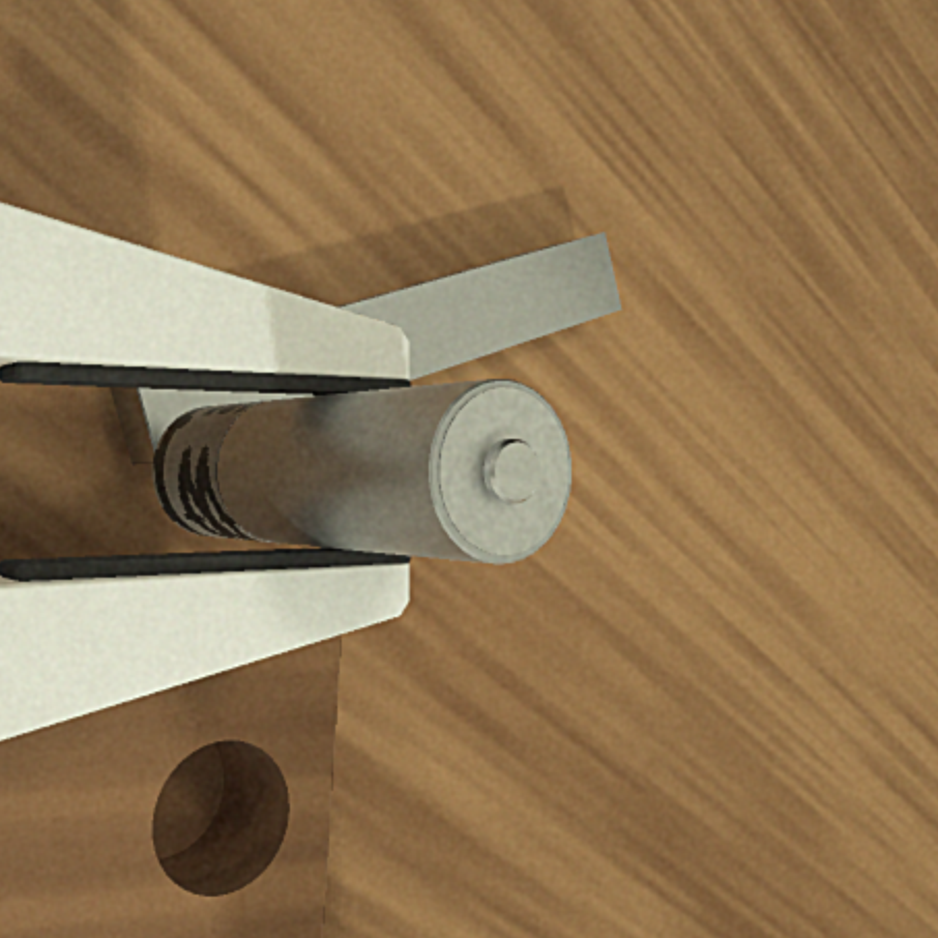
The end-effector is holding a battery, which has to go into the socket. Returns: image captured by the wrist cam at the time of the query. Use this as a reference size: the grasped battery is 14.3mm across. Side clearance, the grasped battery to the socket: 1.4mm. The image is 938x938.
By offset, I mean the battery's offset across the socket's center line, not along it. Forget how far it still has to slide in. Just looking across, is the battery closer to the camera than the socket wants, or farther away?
closer

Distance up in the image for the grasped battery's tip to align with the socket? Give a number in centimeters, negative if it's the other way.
-3.64

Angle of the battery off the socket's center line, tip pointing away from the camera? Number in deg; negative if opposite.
0
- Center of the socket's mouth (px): (223, 817)
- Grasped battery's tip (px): (210, 471)
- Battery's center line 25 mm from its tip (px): (332, 471)
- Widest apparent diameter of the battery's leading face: 130 px
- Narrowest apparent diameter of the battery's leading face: 115 px
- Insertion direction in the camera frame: [-0.54, 0.00, 0.84]
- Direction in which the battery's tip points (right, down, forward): [-0.54, 0.00, 0.84]

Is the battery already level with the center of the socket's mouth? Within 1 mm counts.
Yes
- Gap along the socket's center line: 0.02 cm
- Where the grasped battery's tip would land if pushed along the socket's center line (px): (209, 471)
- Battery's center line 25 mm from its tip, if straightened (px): (333, 470)
